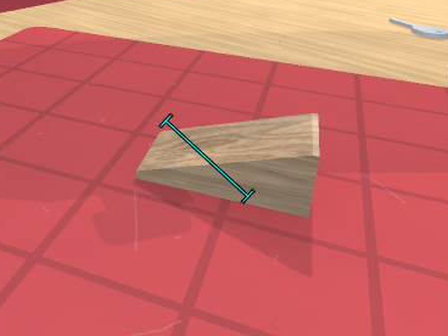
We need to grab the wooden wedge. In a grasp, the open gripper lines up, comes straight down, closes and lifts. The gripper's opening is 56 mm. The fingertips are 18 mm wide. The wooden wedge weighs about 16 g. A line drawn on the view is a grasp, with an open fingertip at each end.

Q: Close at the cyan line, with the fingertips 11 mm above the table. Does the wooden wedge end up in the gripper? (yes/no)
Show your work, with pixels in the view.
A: Open fingertips: (165, 120) and (247, 196)
Way in: clear.
The fingers overlap it by 6 mm from their tips.
They meet a corner or a slope.
That's too steep for friction to hold.
Answer: no
